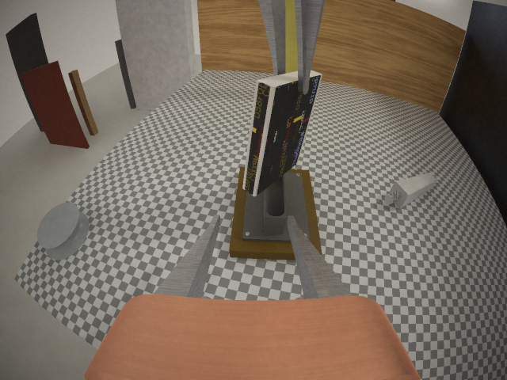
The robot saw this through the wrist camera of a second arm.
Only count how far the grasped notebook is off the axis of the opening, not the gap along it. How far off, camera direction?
5.1 mm too far from the camera.
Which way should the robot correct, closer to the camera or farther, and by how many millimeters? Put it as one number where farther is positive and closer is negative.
-5.1 mm
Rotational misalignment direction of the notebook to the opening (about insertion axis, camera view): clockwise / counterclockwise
clockwise
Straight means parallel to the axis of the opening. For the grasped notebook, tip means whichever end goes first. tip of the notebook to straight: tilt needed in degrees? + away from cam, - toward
+2°
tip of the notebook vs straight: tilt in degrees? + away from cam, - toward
-2°
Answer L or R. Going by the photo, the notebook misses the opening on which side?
L
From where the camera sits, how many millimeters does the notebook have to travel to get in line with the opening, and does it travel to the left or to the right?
4.3 mm, to the right
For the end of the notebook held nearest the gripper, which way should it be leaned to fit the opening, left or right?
left
